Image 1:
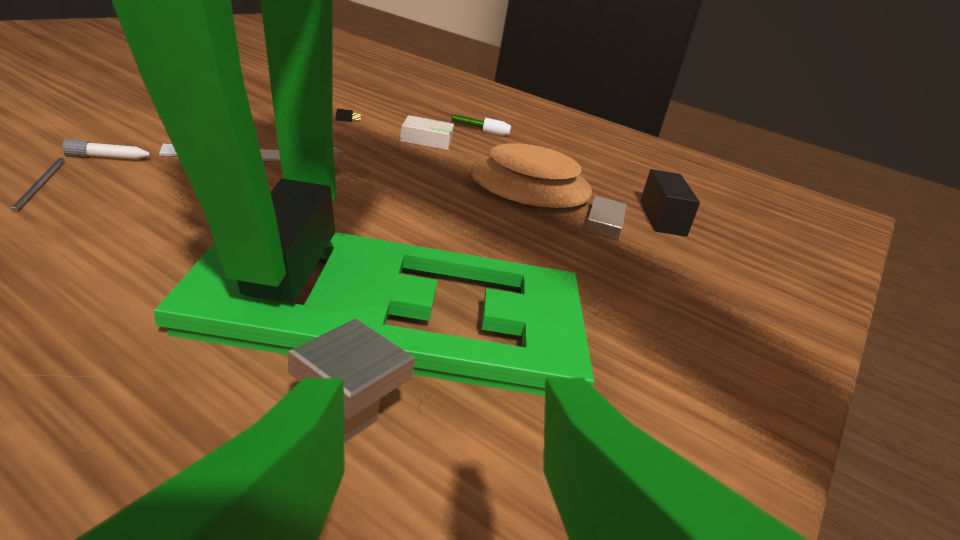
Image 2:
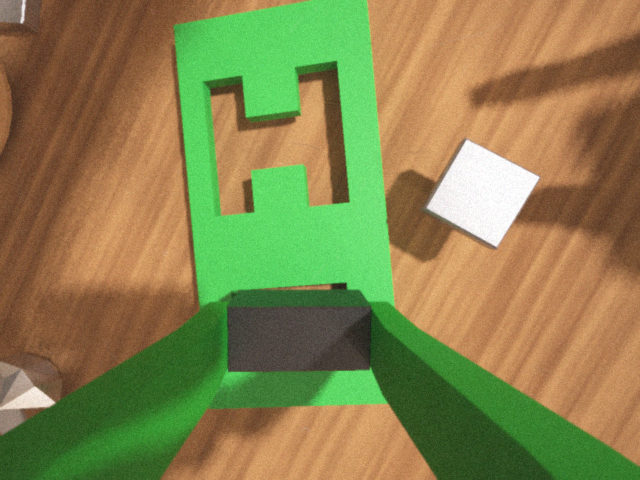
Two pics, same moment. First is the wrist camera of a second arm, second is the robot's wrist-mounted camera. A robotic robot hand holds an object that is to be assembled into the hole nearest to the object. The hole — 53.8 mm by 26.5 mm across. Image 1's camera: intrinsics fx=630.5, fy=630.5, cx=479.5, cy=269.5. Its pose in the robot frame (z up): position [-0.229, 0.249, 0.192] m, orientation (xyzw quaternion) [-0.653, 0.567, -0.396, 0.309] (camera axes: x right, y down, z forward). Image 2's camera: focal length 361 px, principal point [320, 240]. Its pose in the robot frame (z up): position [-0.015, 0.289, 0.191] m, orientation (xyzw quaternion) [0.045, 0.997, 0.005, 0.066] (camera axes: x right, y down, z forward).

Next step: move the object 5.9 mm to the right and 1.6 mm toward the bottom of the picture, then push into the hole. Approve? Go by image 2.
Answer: Not yet. That move goes the wrong way. Swing the object's back end 11° to the left and 5° toward the top of the picture, pivoting on its leading end. Turn it 6° anticlockwise, as seen from its back end. Shift the object 5.9 mm to the left and 1.6 mm toward the bottom of the picture. Then guide it straight in.
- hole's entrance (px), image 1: [292, 269]
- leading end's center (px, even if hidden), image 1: [291, 261]
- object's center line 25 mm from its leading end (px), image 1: [283, 216]
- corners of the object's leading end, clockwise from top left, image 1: [289, 226], [333, 233], [293, 302], [242, 293]
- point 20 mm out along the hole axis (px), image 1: [293, 231]
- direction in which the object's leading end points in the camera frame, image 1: [-0.06, 0.76, 0.64]
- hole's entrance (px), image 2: [290, 315]
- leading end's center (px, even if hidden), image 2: [300, 316]
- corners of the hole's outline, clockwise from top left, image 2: [231, 290], [346, 282], [352, 341], [236, 347]
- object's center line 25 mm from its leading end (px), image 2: [299, 337]
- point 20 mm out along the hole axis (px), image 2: [279, 326]
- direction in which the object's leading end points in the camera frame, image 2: [-0.05, -0.10, 0.99]
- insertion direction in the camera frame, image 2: [0.13, -0.02, 0.99]
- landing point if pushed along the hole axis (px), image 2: [303, 312]
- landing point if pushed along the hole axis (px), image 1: [290, 276]
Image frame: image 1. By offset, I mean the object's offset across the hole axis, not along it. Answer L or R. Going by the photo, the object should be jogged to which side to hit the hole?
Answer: R
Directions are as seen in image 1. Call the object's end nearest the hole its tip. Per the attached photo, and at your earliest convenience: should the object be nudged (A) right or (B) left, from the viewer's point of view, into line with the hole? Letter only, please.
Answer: A
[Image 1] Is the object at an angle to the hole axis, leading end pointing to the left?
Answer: no
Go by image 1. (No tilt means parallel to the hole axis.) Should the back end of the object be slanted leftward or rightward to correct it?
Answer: It should be slanted rightward.
